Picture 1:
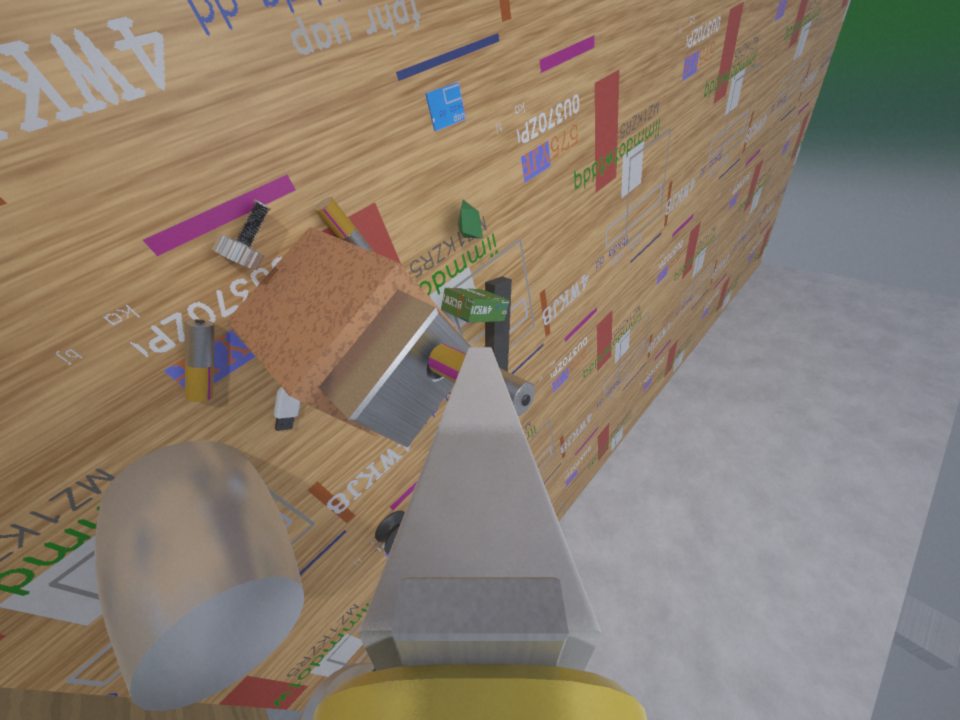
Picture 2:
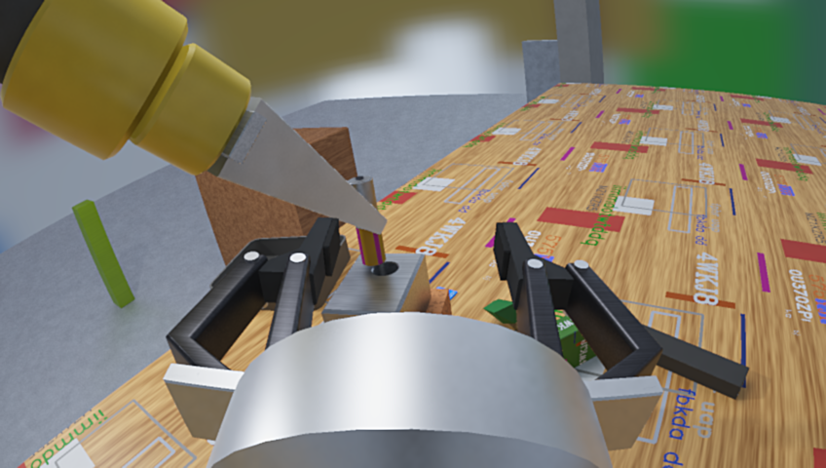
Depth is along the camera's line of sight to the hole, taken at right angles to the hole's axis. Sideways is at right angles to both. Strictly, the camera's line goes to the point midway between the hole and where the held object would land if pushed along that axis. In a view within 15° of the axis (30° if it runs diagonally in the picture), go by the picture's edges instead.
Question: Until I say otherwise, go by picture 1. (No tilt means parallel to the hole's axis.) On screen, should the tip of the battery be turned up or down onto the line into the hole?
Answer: up
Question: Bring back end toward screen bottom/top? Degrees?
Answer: Toward screen bottom, 4°
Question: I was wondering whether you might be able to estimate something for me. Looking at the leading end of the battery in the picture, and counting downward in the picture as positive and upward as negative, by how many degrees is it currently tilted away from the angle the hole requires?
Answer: +4°
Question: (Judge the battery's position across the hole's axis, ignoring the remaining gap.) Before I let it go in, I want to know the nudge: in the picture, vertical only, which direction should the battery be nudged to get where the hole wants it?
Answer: Down
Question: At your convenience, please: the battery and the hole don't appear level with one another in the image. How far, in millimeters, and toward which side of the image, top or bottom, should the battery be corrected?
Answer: Toward the bottom, 3 mm
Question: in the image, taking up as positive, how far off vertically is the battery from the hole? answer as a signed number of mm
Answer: +3 mm
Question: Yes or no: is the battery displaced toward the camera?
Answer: Yes
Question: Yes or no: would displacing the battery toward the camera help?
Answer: No
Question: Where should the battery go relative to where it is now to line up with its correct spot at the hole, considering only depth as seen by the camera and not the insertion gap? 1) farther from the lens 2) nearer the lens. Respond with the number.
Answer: 1
